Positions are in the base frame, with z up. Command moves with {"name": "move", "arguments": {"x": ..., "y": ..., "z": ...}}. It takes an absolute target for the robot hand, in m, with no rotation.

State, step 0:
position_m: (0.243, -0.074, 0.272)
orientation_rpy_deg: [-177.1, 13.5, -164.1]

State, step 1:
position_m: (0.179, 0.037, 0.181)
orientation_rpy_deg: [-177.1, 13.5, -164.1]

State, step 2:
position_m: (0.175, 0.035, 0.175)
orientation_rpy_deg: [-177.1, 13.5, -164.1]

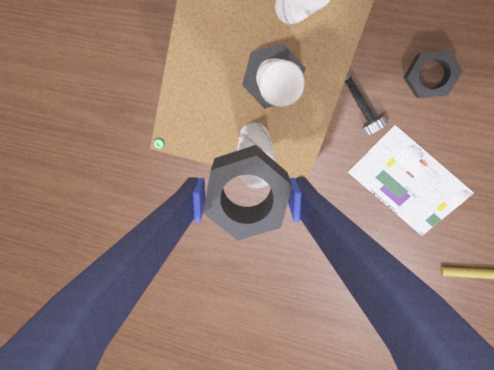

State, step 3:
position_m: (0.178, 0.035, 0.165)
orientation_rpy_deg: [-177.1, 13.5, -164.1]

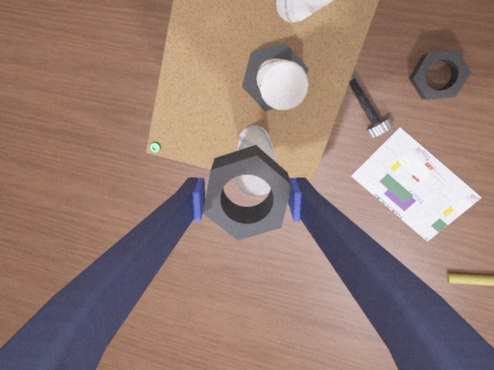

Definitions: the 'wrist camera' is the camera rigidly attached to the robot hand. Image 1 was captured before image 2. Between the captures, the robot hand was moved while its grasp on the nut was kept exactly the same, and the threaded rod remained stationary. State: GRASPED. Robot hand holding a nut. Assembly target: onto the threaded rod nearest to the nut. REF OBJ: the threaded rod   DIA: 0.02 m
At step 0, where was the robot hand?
(0.243, -0.074, 0.272)
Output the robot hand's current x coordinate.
0.178
